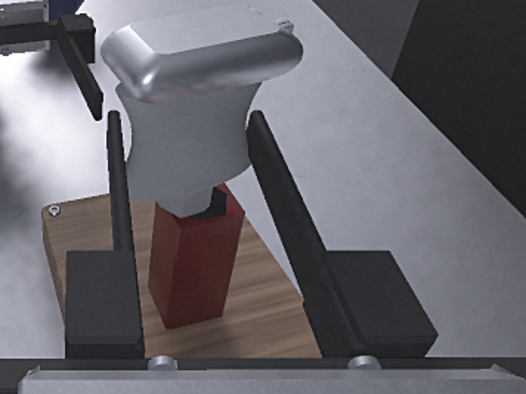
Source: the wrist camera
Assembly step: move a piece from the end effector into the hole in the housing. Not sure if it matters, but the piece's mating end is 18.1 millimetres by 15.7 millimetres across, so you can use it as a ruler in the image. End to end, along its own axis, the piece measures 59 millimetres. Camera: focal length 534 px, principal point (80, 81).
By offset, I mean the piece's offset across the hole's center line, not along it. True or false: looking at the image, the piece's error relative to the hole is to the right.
False

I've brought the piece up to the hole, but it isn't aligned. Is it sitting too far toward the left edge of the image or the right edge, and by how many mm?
The left edge, 5.4 mm

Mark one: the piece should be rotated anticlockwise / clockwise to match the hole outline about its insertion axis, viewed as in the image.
clockwise

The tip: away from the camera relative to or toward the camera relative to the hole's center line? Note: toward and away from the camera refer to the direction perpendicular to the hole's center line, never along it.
toward
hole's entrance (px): (199, 199)
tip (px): (181, 200)
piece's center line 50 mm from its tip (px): (200, 57)
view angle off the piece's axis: 46°
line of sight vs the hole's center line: 46°
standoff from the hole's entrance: 1.1 mm
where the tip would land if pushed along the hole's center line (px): (181, 202)
